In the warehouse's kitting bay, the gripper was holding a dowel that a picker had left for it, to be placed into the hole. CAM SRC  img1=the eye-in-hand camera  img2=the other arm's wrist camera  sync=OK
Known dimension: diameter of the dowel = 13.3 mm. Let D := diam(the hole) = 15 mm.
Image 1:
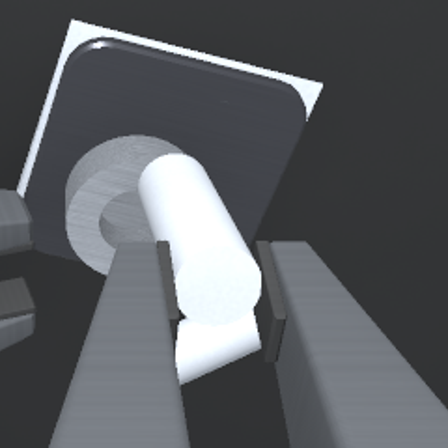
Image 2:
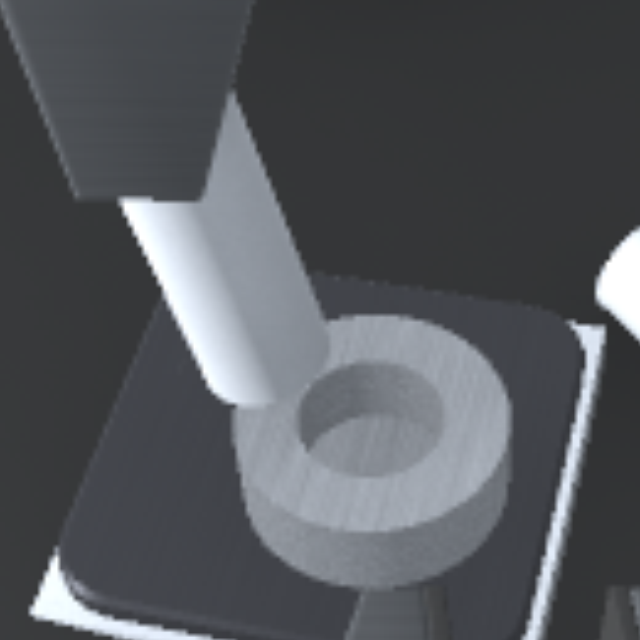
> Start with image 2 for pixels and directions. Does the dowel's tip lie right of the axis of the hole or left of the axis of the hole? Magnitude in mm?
9.7 mm left

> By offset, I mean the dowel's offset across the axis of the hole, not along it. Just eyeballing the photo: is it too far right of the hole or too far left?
It's too far left.

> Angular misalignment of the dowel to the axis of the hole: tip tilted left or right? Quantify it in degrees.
11° right

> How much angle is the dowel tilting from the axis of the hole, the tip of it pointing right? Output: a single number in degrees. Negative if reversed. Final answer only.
+11

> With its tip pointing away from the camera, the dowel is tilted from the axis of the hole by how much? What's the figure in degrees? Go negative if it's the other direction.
-3

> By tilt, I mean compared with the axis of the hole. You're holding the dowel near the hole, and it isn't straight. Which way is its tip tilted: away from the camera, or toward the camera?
toward

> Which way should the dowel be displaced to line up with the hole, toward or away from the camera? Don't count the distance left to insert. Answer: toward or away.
toward

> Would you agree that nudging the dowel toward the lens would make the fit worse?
No
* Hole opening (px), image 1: (137, 222)
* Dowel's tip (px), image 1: (173, 187)
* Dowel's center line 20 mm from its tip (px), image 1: (191, 227)
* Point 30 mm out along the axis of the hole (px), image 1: (151, 318)
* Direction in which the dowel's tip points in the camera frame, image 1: [-0.04, -0.37, 0.93]
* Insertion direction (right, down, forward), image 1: [0.00, -0.54, 0.84]
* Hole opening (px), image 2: (370, 417)
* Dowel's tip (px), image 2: (267, 355)
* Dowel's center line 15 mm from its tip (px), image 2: (222, 252)
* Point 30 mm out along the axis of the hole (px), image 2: (354, 202)
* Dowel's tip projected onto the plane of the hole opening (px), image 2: (270, 377)
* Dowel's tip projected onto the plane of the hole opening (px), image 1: (171, 177)

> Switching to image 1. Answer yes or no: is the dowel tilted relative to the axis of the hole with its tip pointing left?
Yes

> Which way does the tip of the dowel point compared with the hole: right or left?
Left
